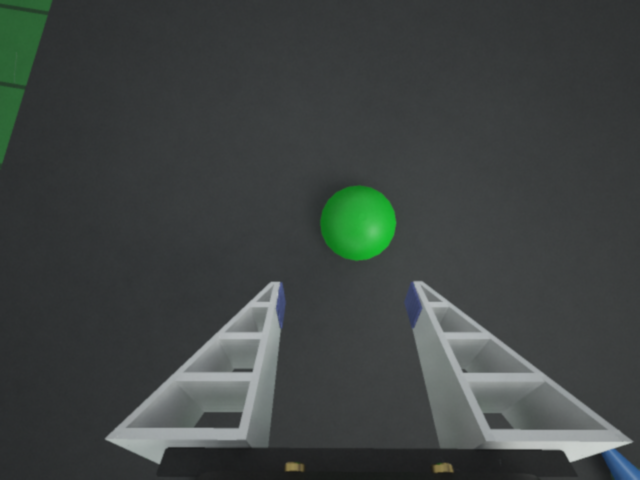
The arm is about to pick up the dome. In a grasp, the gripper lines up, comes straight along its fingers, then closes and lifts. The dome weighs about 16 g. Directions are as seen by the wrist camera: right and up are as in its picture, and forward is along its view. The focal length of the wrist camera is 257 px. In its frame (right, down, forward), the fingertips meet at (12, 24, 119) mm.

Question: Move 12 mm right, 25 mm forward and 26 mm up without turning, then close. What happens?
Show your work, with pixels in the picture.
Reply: Open fingertips: (312, 237) and (414, 236)
Their height above the table: 17 mm
Way in: clear.
The fingers overlap it by 4 mm from their tips.
They meet a corner or a slope.
That's too steep for friction to hold.
Answer: It slips out as the fingers close.

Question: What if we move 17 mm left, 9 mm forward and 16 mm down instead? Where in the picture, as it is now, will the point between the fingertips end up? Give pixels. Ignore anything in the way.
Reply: (310, 319)

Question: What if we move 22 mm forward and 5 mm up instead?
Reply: (341, 274)

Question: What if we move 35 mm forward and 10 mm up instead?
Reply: (339, 263)

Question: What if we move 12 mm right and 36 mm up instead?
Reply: (371, 215)

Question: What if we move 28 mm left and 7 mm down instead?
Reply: (284, 308)

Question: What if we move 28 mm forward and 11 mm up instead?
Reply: (340, 263)
